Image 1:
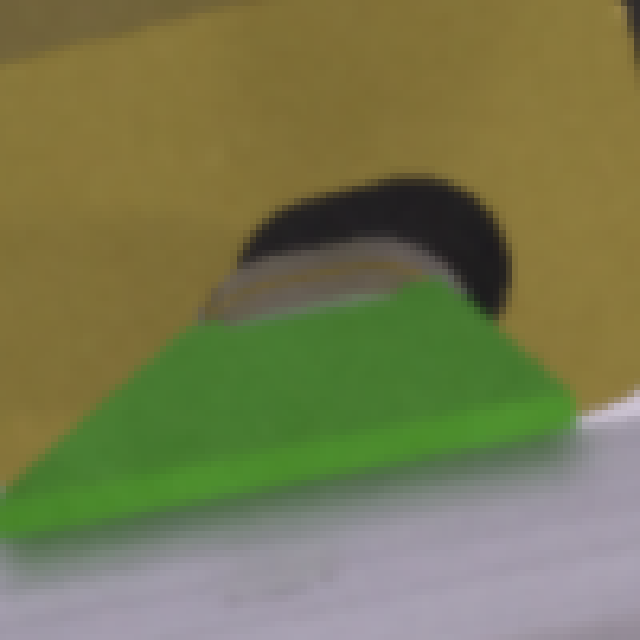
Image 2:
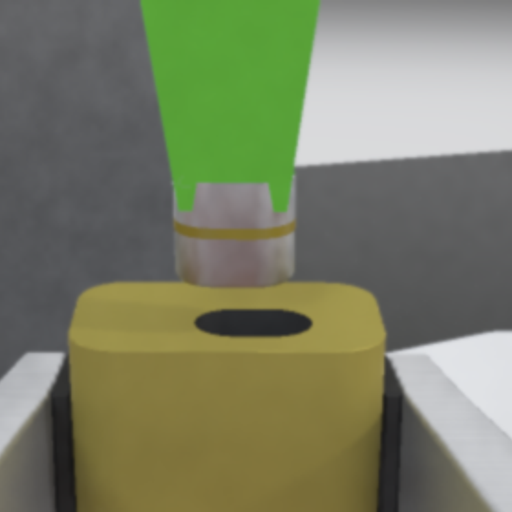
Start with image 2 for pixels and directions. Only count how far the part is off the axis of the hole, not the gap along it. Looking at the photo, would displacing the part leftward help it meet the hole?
No
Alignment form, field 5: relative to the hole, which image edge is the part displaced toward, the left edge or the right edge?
Left edge
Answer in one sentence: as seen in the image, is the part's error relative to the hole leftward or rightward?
Its error is leftward.
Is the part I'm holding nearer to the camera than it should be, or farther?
It's nearer than it should be.
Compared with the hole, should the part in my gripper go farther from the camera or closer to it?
It should go farther from the camera.
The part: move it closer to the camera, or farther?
Farther
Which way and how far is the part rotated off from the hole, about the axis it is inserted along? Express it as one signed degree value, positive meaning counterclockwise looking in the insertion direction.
-3°
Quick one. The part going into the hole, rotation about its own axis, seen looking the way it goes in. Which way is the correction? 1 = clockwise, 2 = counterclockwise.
2
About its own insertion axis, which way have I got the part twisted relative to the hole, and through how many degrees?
Clockwise, through 3 degrees.
